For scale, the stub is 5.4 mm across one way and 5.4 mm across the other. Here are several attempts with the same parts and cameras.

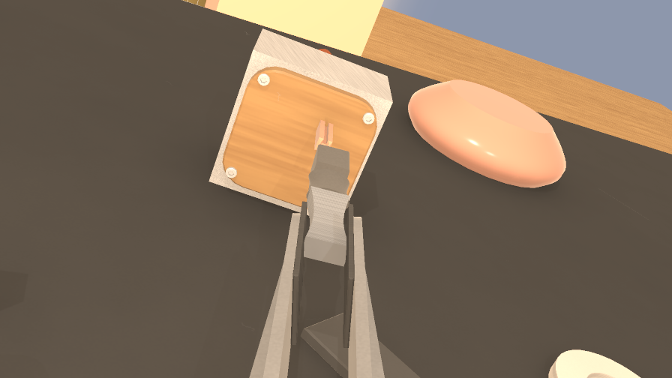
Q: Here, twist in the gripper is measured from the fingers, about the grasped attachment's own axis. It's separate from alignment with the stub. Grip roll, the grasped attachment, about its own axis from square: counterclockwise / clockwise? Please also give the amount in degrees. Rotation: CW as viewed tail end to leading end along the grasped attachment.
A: 12 deg clockwise

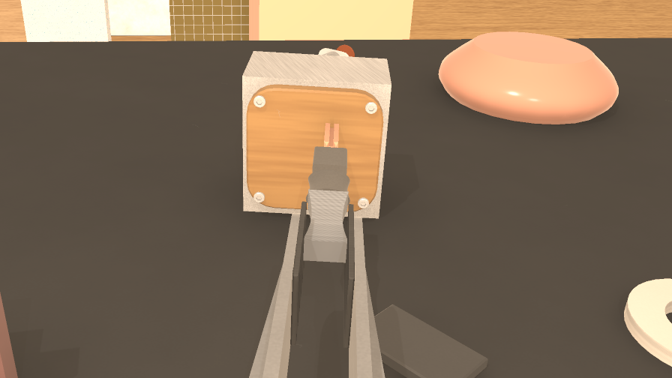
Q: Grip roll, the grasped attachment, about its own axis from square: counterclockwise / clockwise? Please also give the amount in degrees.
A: 0 deg

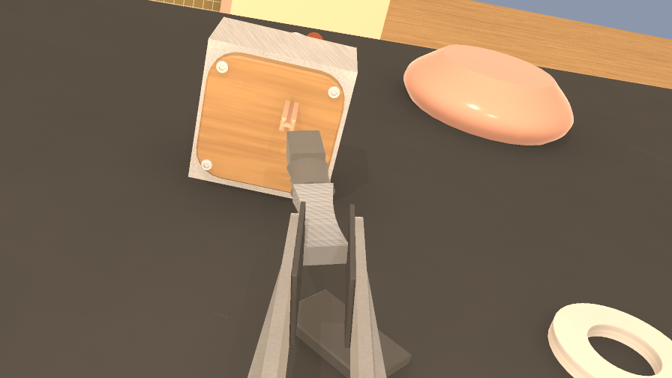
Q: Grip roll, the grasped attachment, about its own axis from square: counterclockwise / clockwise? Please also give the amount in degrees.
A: 1 deg clockwise

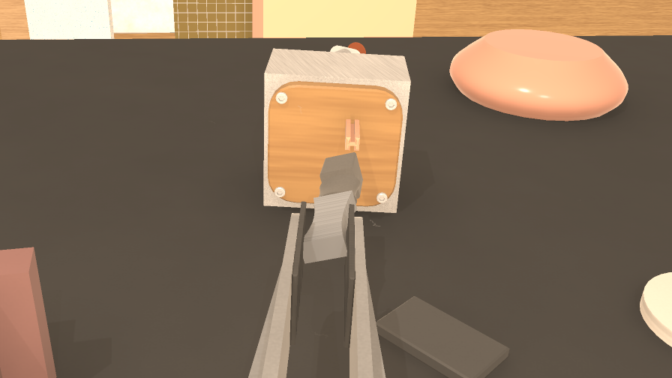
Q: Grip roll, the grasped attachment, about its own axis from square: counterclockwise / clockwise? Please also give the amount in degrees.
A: 18 deg counterclockwise
